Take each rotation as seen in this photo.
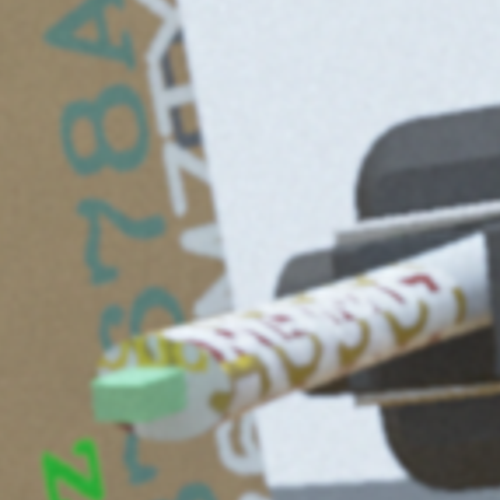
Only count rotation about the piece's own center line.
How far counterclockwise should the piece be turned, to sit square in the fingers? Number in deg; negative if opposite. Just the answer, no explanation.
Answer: 7
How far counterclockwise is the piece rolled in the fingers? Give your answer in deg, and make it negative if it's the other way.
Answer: -7
